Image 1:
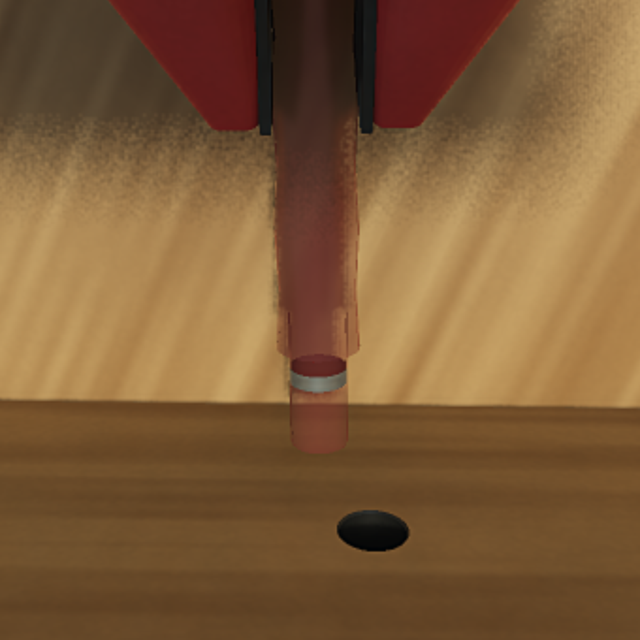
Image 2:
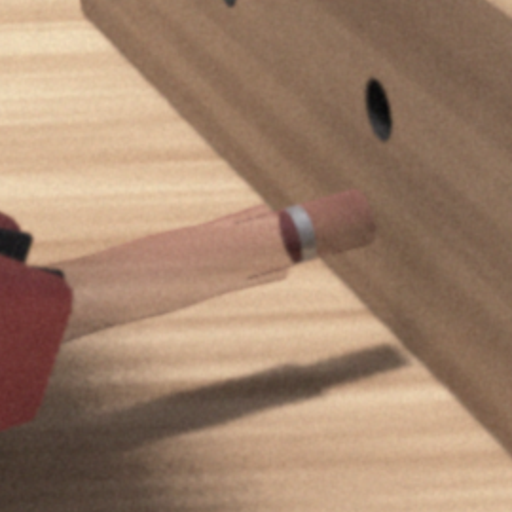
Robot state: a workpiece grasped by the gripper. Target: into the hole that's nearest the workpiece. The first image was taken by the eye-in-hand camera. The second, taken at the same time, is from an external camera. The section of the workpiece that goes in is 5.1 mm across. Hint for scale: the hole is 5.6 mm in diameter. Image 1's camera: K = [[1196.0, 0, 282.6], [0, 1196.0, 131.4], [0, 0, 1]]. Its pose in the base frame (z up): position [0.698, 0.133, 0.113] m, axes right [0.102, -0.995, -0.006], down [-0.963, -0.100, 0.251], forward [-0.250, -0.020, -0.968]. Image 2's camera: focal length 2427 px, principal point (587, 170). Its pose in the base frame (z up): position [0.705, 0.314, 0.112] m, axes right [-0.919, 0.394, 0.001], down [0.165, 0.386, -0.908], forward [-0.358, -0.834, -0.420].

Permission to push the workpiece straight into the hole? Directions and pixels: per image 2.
Not yet. Swing the workpiece's rear end 3° toward the top of the picture, pivoting on its tip. Move the workpiece 9.1 mm toward the top of the picture. Then slide it straight in.
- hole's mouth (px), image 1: (373, 530)
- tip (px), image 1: (319, 441)
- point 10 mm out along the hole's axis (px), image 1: (376, 421)
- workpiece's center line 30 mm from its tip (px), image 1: (315, 109)
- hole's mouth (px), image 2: (378, 110)
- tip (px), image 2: (363, 216)
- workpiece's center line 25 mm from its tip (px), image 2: (99, 291)
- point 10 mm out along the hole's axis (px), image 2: (275, 131)
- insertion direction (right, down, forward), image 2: [0.88, -0.20, 0.43]
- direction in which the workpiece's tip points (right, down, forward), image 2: [0.86, -0.25, 0.44]
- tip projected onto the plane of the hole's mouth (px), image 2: (401, 207)
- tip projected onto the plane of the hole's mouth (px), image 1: (318, 478)
